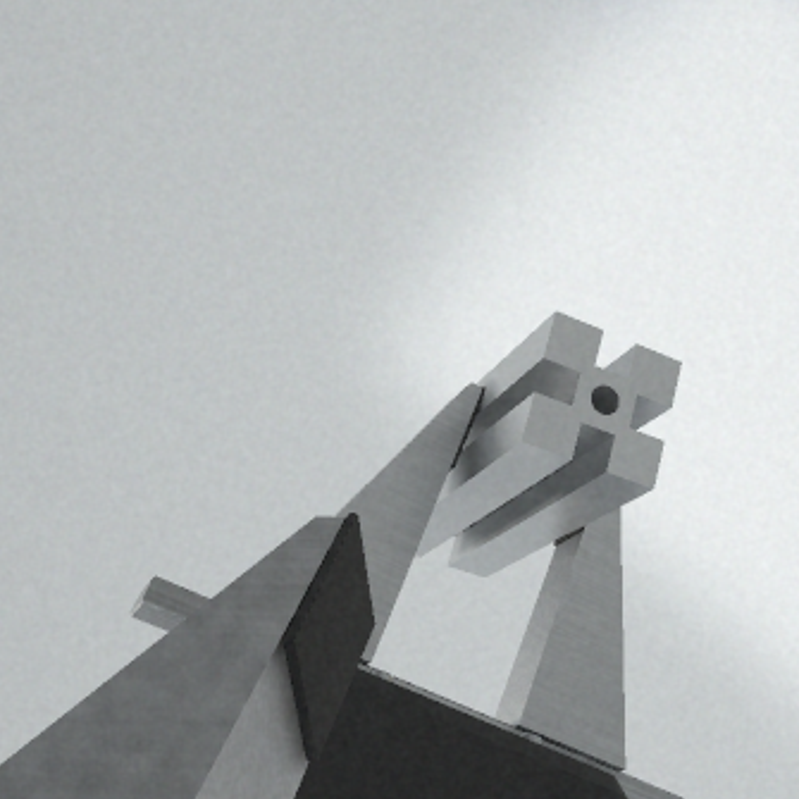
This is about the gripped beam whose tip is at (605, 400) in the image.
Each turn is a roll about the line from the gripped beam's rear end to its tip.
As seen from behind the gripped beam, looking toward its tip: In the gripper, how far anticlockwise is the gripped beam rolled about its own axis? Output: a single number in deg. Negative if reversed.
-7.3
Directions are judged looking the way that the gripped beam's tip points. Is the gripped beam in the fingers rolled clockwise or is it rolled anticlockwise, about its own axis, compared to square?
Clockwise
